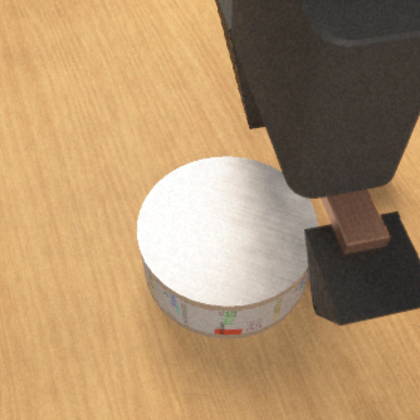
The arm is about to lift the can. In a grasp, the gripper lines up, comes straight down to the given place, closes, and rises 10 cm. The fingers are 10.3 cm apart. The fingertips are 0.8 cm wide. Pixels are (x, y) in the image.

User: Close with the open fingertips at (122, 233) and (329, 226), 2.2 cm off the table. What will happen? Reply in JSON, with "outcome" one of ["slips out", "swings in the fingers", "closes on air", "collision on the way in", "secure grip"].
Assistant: {"outcome": "secure grip"}
